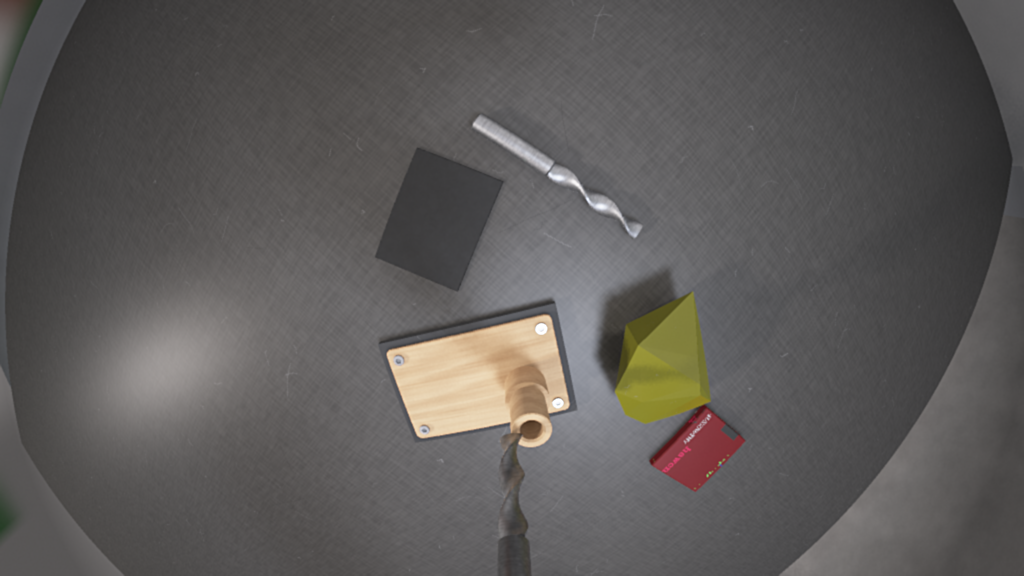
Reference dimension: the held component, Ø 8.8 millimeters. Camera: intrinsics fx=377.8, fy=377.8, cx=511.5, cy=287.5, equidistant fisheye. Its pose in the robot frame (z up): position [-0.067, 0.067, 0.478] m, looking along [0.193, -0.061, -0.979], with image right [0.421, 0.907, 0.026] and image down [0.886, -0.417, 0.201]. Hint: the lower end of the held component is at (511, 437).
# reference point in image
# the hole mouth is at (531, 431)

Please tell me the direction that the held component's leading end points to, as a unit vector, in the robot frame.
[-0.07, 0.04, -1.00]

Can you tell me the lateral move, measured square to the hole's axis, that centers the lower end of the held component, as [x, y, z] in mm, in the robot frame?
[2.3, 7.5, 0.0]

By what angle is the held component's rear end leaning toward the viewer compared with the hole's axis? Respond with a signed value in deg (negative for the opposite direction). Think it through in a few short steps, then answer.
If it were straight, the held component would be seen about 34° from end-on
It's seen about 39° from end-on
Its rear end leans 39 - 34 = 5° away from the viewer, so its leading end points toward the viewer
Final answer: -5

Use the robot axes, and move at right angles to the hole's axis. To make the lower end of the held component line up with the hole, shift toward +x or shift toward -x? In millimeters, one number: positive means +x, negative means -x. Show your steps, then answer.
Move to the right ≈ 7.9 mm, along [0.34, 0.94, 0.00]
Move away from the viewer ≈ -0.4 mm, along [0.94, -0.34, 0.00]
x: 7.9 × 0.34 + -0.4 × 0.94 = 2.3 mm
Final answer: 2.3
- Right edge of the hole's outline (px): (543, 429)
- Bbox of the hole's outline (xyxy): [519, 421, 543, 440]
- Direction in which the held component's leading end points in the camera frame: [-0.02, -0.28, 0.96]
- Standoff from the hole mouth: 2.3 mm
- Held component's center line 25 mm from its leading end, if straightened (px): (512, 480)
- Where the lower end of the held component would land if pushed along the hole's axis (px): (510, 433)
